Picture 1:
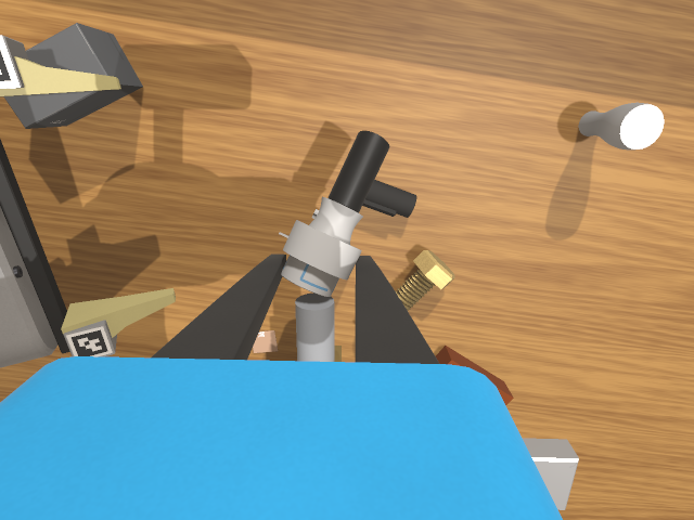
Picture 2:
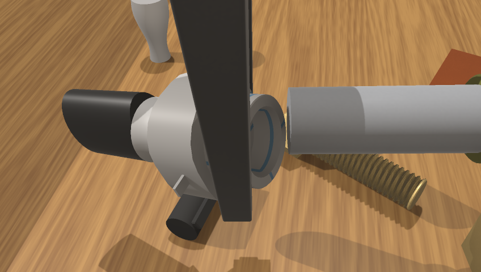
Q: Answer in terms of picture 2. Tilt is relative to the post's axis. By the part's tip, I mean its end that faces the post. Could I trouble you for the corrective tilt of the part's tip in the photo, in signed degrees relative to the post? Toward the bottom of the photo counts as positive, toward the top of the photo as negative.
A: -5°
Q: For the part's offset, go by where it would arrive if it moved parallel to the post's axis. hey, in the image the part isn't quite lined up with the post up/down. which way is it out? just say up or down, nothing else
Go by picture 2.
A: down
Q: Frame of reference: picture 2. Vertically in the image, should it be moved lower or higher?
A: Higher
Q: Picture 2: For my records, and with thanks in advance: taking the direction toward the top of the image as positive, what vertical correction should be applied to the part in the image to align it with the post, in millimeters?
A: +6 mm
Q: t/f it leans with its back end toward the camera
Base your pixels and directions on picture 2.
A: false
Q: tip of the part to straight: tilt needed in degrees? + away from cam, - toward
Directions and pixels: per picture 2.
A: +30°
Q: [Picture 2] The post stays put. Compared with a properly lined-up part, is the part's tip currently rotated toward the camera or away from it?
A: The tip is rotated 30° toward the camera.
